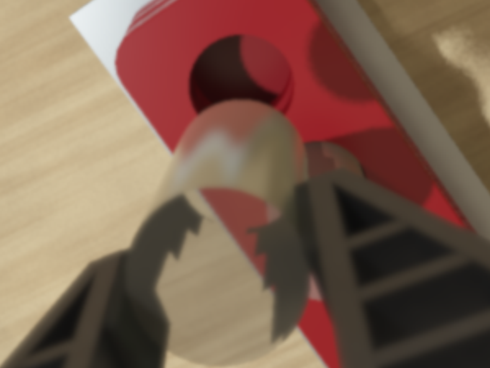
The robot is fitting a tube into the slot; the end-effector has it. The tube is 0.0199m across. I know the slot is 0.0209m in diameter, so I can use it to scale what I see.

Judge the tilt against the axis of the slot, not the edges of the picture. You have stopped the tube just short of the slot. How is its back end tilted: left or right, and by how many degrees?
Left, 3°
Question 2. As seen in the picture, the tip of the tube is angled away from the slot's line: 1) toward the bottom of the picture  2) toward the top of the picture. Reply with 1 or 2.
1
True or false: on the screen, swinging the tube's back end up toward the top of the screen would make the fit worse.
True
